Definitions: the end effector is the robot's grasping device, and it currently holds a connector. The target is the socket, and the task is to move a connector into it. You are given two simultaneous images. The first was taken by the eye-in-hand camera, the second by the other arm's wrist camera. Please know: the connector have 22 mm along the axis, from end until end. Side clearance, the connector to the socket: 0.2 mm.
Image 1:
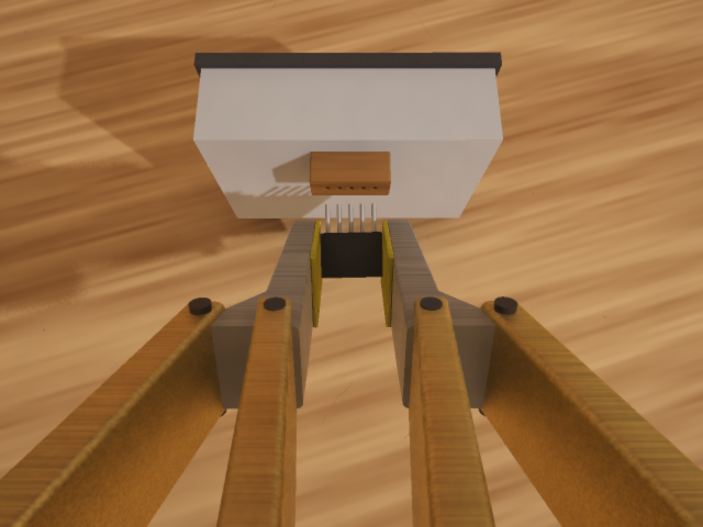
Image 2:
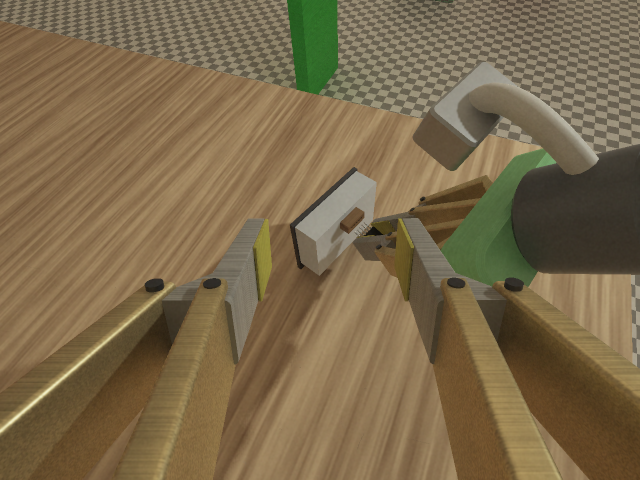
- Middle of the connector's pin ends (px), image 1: (350, 204)
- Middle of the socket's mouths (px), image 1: (350, 188)
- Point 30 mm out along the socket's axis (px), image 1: (350, 286)
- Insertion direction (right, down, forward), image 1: [0.00, -0.95, 0.31]
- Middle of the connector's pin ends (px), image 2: (359, 227)
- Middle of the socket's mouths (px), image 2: (356, 222)
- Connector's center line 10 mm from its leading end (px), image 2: (367, 234)
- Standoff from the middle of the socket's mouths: 3.4 mm
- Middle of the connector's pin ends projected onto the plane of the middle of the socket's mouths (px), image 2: (356, 225)
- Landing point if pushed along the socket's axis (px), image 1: (350, 193)

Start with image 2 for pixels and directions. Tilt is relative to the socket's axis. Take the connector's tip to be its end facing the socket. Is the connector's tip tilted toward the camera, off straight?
Yes.

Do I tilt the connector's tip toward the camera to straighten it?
No.

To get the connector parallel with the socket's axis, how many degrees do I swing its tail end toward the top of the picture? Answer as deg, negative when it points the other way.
9

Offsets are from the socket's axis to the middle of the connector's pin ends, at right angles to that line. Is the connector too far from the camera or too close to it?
Too far from the camera, by 3.2 mm.

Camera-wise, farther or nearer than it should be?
Farther

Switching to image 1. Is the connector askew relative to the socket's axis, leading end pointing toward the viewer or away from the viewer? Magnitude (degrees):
19° toward

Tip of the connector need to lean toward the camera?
No
